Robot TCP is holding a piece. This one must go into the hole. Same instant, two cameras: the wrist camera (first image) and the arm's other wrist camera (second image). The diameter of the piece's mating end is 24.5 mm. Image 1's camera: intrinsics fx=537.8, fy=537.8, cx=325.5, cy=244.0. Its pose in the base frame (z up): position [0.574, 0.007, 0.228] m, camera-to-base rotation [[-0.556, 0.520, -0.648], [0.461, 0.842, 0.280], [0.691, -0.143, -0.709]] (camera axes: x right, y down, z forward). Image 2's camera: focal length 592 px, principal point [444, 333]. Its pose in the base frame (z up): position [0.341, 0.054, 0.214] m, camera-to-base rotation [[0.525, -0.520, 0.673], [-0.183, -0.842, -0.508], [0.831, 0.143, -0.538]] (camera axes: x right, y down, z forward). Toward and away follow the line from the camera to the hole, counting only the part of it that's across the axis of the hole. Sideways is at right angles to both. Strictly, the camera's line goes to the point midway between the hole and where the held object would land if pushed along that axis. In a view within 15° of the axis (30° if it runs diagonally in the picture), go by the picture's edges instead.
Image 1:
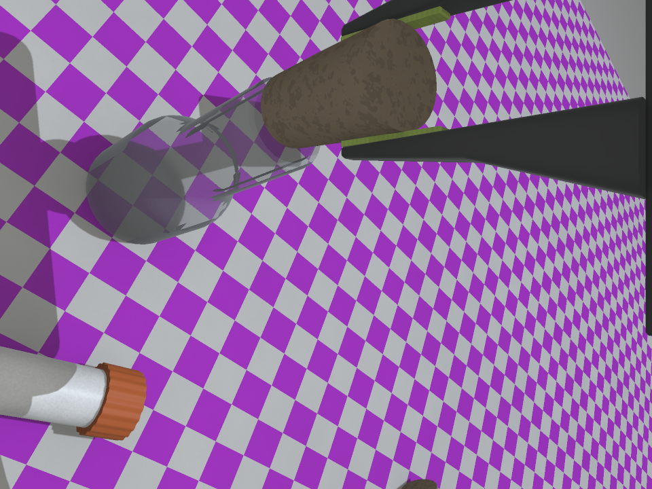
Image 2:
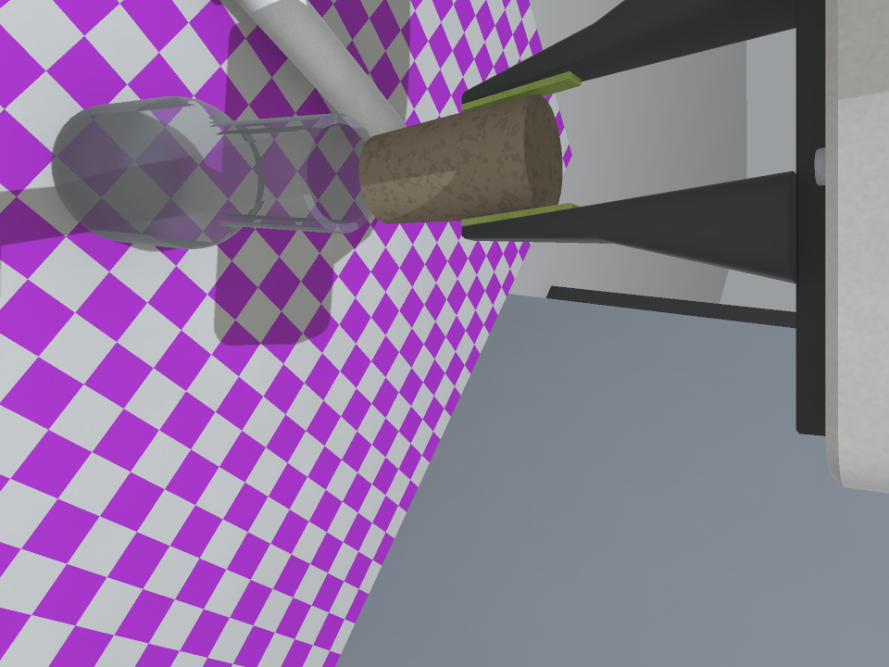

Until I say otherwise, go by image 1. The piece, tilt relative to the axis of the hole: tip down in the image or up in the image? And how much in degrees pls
up, 5 deg
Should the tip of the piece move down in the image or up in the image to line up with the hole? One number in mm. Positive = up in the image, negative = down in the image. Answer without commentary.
-2.7
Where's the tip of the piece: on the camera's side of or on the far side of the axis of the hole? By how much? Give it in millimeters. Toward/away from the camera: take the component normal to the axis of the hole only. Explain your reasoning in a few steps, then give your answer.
Image 1: tip at [292, 110], hole at [286, 123]
Image 2: tip at [384, 180], hole at [343, 174]
Let g be the gap along the axis, d the offset away from image 1's camera, and s the offset downward in image 1
s ≈ -2.7 mm
In image 1 it looks 3.1 mm out along the axis: 0.71 g + 0.71 d + 0.01 s = 3.1
In image 2 it looks 10.5 mm out along the axis: 0.73 g - 0.66 d - 0.18 s = 10.5
Solving: g = 9.3 mm, d = -4.9 mm
So: camera's side, 4.9 mm
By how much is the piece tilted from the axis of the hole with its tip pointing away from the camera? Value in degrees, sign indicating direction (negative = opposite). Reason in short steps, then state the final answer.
Tip at [292, 110]
30 mm back along its center line: [363, 88]
If it were straight, that would be at [368, 73]
The difference has a component of 9.2 px towards the camera
At about 2.35 px/mm, that's 9.2 / 2.35 = 3.9 mm
Its tail end leans asin(3.9 / 30) = 7° that way, so its tip points away from the camera
So: 7
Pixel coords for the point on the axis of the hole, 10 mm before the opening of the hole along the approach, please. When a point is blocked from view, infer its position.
[307, 113]
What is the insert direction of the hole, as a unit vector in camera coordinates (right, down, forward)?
[-0.69, 0.14, 0.71]
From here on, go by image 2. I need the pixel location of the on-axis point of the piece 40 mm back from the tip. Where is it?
[532, 157]
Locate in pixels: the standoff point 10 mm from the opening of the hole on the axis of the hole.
[373, 174]
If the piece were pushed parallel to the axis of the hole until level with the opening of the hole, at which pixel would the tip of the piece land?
[357, 179]
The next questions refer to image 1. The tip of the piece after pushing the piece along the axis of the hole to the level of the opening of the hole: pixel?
[272, 120]
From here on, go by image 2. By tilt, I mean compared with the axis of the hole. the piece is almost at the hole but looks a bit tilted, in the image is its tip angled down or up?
its tip is angled down.
